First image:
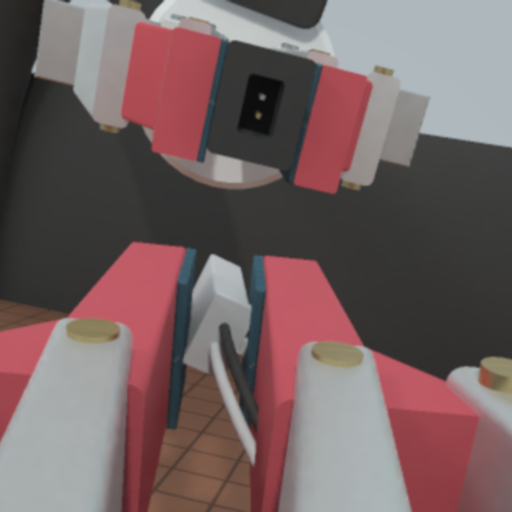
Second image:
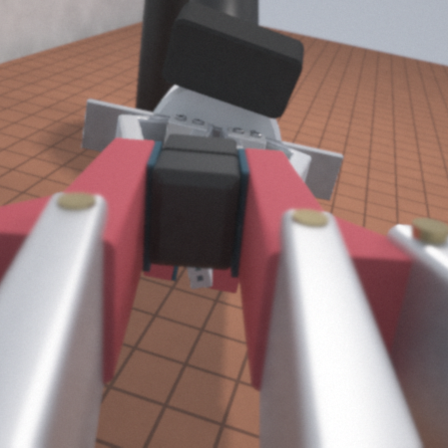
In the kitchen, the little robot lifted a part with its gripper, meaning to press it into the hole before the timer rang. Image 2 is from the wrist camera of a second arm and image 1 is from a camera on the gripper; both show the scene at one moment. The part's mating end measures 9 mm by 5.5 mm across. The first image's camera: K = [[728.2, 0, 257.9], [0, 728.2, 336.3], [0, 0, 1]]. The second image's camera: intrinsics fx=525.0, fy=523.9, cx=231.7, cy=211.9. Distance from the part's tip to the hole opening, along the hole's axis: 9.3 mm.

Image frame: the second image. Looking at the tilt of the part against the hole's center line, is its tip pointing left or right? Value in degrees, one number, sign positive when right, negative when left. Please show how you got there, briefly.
Tip at x=198, y=273
10 mm back along its center line: x=199, y=254
If it were straight, that would be at x=200, y=255
The difference has a component of 1.6 px left
At about 3.73 px/mm, that's 1.6 / 3.73 = 0.4 mm
Its tail end leans asin(0.4 / 10) = 2° that way, so its tip points right
=> 2
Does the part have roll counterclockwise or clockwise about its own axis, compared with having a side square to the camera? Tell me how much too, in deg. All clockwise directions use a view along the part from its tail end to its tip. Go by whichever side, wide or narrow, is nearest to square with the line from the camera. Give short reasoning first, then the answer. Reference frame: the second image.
Across its tip, its midline runs from x=188, y=274 to x=209, y=271
Square to the camera, that would run from x=187, y=273 to x=209, y=273
So it's rolled about 11° clockwise
=> clockwise, 11 degrees
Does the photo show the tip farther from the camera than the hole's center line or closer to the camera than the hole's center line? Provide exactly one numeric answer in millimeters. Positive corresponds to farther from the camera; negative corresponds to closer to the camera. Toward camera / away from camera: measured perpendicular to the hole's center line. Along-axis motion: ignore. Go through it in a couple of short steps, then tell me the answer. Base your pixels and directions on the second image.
Tip at x=198, y=273, hole at x=199, y=177
Gap along the axis ≈ 9.3 mm
Pushed straight in, it lands at x=197, y=292
Its miss has a component of 114.3 px farther from the camera
Scale that way ≈ 4.05 px/mm
Offset = 114.3 / 4.05 = 28.2 mm
=> 28.2
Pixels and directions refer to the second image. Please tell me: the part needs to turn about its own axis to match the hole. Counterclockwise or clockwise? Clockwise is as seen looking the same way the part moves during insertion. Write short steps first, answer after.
Across its tip, its midline runs from x=188, y=274 to x=209, y=271
Matched to the hole, that would run from x=187, y=272 to x=209, y=273
So it's rolled about 14° clockwise
=> counterclockwise
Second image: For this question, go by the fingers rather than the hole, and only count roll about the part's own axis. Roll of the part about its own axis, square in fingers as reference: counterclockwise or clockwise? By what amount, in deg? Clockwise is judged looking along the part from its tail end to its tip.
clockwise, 21 degrees
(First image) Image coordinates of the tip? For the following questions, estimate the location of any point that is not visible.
x=214, y=284
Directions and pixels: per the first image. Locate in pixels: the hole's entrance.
x=260, y=107
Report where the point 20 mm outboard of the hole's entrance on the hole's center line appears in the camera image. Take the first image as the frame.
x=266, y=116
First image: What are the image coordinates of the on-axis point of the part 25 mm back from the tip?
x=219, y=336
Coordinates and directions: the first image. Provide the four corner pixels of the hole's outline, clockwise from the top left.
x=249, y=72, x=285, y=81, x=271, y=141, x=236, y=132
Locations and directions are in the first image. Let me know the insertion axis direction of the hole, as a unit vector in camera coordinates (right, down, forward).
[-0.04, -0.36, 0.93]
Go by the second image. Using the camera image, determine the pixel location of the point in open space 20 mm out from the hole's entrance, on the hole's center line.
x=203, y=152
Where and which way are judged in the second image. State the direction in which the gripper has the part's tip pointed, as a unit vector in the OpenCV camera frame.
[0.05, 0.40, -0.92]
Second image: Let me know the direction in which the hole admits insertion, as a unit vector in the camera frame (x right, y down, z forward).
[0.01, 0.37, -0.93]
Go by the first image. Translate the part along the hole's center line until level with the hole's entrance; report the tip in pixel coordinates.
x=215, y=269
